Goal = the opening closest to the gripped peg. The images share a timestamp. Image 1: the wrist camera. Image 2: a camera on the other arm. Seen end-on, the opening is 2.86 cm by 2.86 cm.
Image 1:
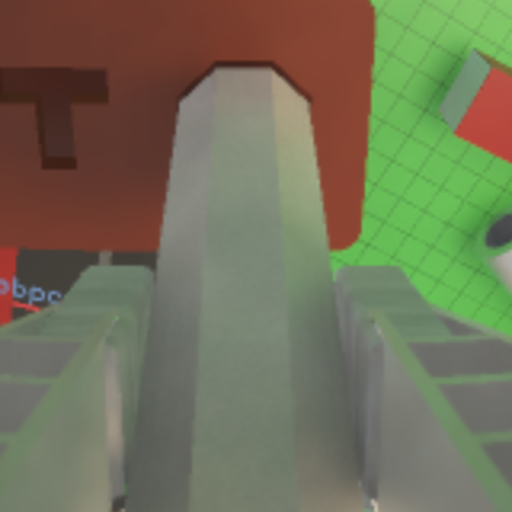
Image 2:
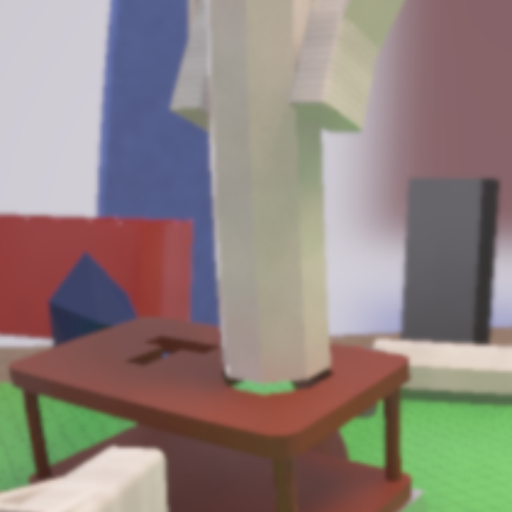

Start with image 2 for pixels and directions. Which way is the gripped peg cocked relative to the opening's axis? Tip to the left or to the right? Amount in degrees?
0°
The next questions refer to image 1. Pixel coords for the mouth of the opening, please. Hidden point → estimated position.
(244, 121)
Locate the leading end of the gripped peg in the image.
(244, 126)
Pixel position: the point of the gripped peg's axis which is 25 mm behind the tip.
(244, 187)
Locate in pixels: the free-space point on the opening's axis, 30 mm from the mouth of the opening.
(244, 195)
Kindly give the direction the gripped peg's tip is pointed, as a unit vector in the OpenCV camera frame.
[0.00, -0.40, 0.92]
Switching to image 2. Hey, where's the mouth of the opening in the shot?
(276, 373)
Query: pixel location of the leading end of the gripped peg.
(276, 365)
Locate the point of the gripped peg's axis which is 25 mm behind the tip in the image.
(271, 273)
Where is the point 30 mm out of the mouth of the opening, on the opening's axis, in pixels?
(270, 263)
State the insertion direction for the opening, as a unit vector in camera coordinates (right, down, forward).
[0.02, 0.98, 0.21]
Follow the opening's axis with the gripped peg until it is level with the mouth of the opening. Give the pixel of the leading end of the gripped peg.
(276, 373)
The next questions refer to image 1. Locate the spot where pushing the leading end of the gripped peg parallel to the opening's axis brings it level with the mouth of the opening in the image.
(244, 121)
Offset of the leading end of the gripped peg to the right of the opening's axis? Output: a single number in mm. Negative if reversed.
-0.1
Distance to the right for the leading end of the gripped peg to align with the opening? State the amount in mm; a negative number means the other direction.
0.1
